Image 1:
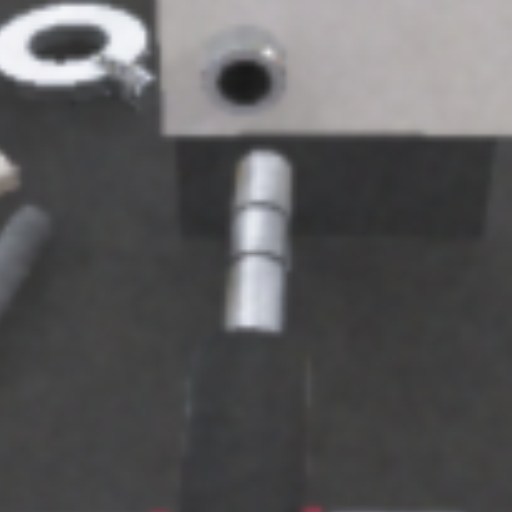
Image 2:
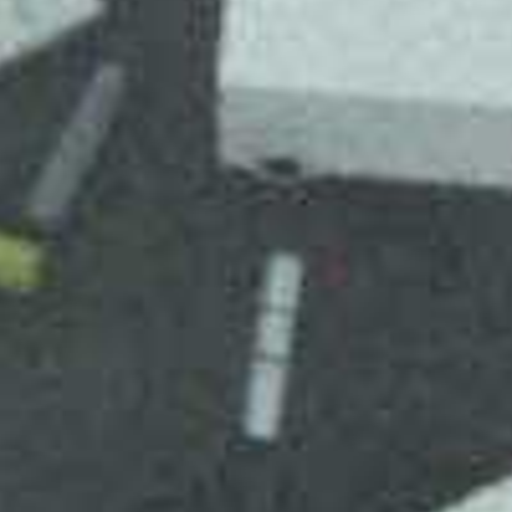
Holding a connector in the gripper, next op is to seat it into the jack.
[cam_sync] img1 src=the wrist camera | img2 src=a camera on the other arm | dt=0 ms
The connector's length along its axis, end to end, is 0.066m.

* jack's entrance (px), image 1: (244, 82)
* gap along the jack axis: 14 mm
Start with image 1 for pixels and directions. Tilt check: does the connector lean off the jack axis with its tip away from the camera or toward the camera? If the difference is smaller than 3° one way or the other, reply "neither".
toward
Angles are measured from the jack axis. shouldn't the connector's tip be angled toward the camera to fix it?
no
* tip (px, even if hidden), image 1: (264, 167)
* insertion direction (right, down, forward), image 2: [0.09, -0.91, 0.41]
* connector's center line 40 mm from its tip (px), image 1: (245, 444)
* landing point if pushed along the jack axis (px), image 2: (293, 175)
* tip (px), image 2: (287, 257)
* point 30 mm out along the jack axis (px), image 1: (249, 233)
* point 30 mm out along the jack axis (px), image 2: (267, 345)
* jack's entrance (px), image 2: (281, 167)
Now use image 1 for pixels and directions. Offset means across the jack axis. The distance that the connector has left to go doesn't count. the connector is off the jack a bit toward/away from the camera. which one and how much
away, 3 mm
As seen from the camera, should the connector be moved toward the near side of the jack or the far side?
near
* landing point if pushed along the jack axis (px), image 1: (261, 100)
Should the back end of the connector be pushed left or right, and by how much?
Right, 4°
